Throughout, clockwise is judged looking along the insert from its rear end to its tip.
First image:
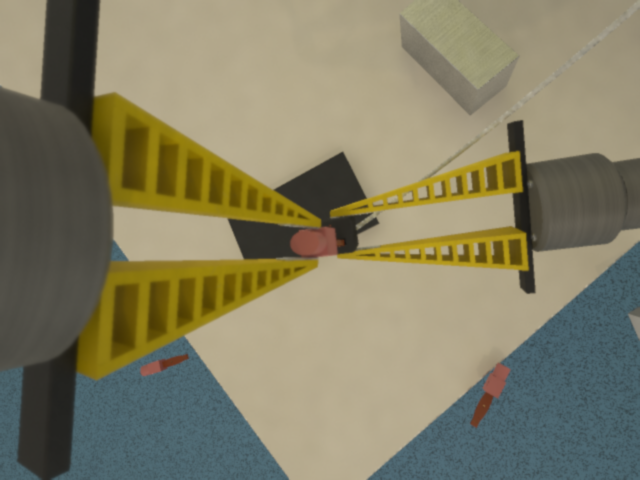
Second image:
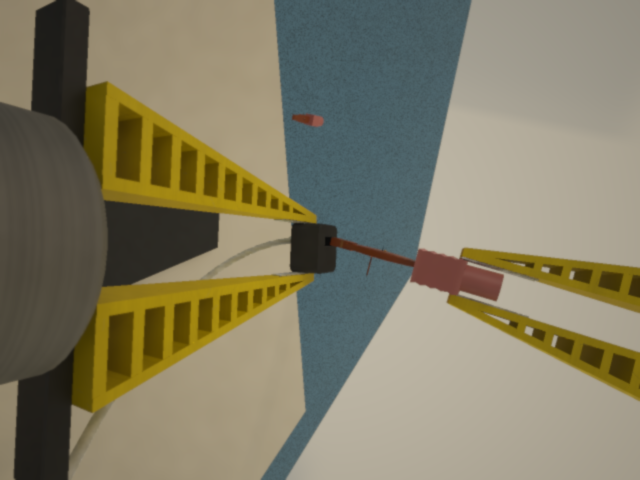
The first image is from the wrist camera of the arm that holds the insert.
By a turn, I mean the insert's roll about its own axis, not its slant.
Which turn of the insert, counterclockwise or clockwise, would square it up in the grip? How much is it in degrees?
clockwise, 10°
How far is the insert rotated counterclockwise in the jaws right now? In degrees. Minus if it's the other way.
10
